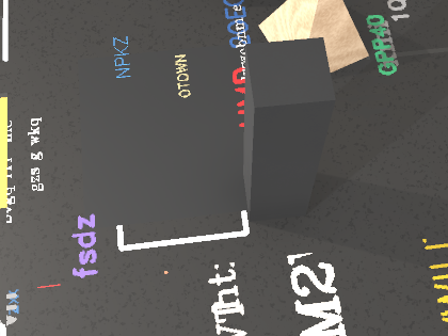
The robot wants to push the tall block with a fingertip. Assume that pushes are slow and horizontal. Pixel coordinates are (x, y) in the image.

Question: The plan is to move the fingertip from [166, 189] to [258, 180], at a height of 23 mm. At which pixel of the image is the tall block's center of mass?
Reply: [280, 144]

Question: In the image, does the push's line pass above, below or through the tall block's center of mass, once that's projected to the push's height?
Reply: Through it

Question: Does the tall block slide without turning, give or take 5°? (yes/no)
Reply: yes
